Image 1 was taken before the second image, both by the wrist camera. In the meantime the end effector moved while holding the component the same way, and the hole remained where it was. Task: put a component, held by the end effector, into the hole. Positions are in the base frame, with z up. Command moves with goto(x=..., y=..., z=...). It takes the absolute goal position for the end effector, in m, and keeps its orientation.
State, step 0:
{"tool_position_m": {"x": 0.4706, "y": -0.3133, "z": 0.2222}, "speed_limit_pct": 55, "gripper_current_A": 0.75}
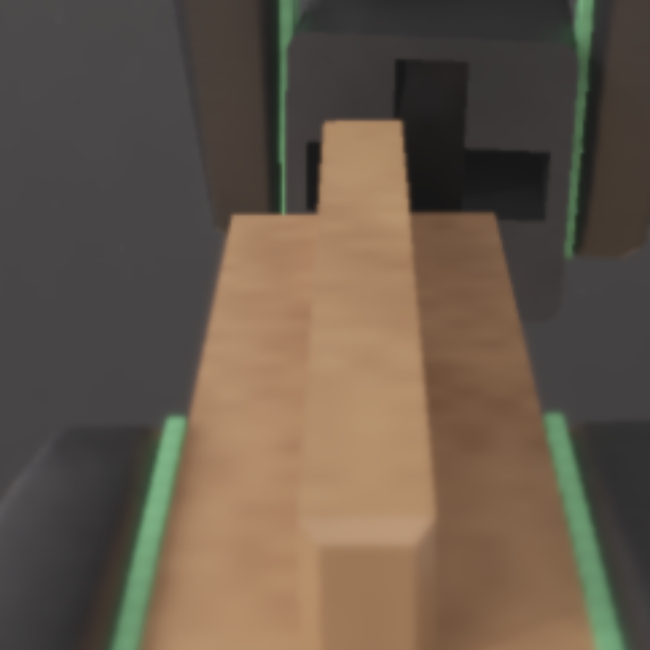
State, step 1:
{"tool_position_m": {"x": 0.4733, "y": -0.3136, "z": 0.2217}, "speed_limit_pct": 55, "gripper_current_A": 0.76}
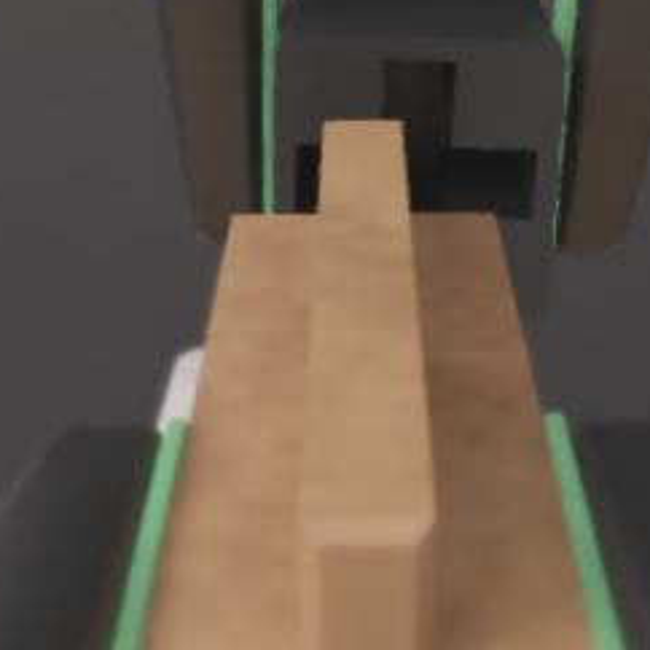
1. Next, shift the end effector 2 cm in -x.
goto(x=0.4533, y=-0.3136, z=0.2217)
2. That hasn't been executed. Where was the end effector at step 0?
{"x": 0.4706, "y": -0.3133, "z": 0.2222}
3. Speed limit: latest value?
55%
